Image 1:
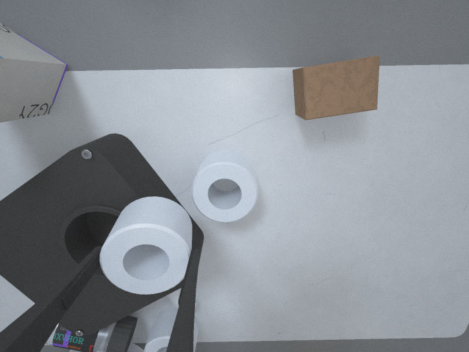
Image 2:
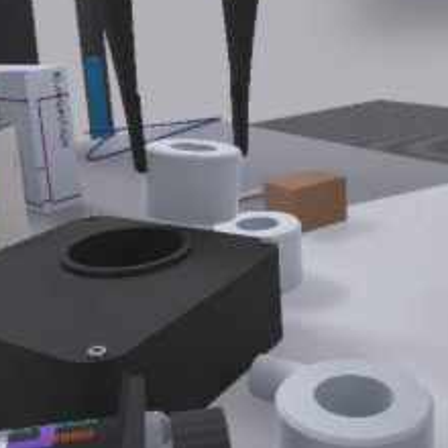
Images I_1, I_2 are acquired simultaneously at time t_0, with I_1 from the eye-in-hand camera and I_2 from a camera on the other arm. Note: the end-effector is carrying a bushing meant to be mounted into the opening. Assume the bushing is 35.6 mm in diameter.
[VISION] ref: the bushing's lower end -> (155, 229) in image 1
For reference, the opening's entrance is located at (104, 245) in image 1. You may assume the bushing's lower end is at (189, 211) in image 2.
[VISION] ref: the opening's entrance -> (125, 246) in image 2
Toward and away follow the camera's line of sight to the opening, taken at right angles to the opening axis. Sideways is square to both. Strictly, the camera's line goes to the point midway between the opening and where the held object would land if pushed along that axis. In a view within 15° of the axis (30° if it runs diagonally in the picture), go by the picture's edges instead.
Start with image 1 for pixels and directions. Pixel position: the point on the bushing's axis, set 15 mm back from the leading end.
(150, 248)
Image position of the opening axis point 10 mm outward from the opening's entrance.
(94, 258)
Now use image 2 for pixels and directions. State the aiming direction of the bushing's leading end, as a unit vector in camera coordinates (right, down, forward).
[-0.06, 0.98, 0.21]
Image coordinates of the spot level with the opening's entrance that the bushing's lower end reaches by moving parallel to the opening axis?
(190, 221)
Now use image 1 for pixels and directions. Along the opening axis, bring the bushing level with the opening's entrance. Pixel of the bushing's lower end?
(157, 225)
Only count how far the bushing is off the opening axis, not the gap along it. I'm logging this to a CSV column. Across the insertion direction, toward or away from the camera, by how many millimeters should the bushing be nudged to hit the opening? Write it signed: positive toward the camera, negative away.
-27.0
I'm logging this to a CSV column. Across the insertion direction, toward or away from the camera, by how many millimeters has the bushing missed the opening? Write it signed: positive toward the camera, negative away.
27.0
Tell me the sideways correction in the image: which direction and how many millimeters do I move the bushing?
Left, 16.4 mm
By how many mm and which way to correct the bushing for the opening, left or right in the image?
16.4 mm left
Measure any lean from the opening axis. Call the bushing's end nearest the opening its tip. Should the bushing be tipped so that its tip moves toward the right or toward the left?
Its tip should move toward the right.
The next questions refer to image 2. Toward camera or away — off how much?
20.9 mm away from the camera.
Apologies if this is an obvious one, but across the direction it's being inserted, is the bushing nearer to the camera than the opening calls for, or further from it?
further
